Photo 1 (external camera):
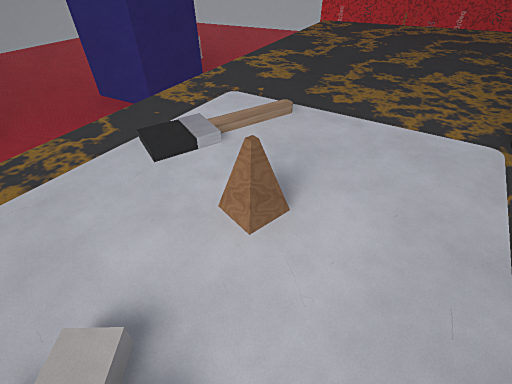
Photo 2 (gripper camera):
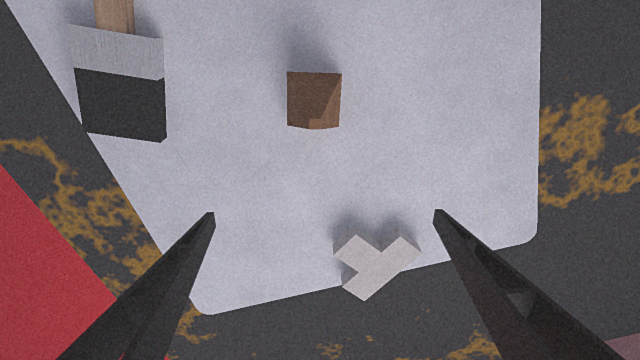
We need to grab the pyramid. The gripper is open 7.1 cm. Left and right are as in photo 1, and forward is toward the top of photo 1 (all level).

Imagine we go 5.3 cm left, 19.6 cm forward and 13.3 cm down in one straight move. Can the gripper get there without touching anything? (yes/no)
yes
